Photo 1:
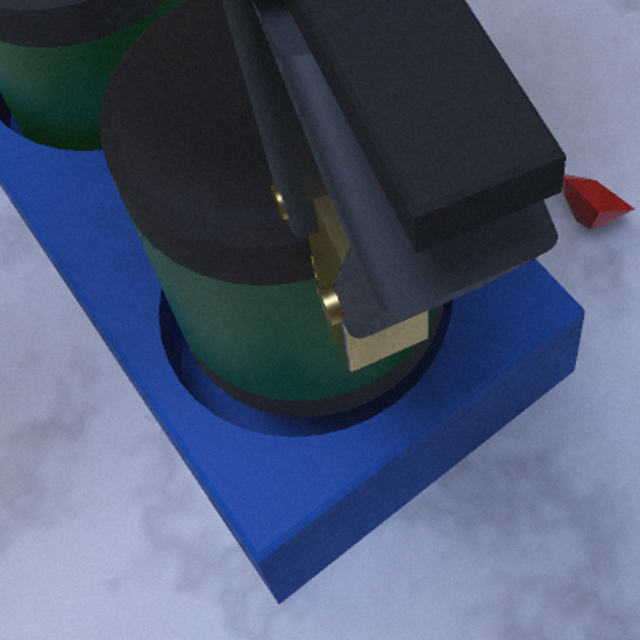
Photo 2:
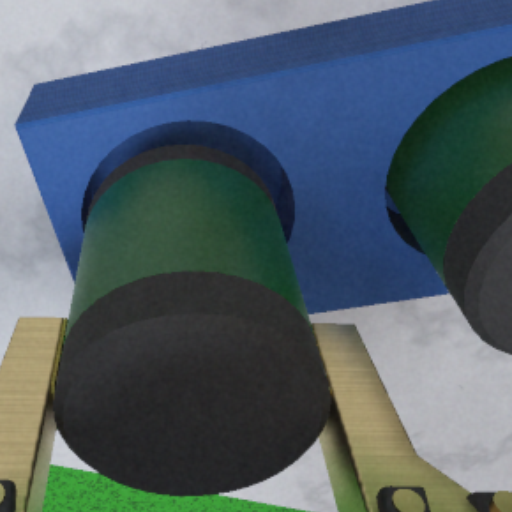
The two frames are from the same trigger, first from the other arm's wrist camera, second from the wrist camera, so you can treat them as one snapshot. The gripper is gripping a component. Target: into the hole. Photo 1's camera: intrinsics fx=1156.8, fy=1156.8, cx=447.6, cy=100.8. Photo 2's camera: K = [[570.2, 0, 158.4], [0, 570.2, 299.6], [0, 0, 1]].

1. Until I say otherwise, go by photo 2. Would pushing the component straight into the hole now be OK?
Yes. It's lined up and straight, so slide it straight in.

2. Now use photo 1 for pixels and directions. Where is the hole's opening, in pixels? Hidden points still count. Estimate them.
(306, 294)

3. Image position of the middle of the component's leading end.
(314, 295)

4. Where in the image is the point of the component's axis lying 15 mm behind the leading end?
(305, 257)

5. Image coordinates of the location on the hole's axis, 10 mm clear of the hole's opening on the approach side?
(300, 269)

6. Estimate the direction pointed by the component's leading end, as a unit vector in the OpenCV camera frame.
[0.01, 0.60, 0.80]

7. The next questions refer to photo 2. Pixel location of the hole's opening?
(187, 223)

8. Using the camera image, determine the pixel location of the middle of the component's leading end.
(181, 229)

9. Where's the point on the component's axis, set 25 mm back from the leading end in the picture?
(184, 288)

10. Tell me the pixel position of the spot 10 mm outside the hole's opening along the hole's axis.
(189, 244)

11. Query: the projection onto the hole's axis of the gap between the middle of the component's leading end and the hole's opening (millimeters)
1

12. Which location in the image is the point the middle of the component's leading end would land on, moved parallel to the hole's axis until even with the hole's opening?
(181, 227)

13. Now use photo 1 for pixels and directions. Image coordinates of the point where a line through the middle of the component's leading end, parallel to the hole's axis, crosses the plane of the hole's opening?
(315, 298)
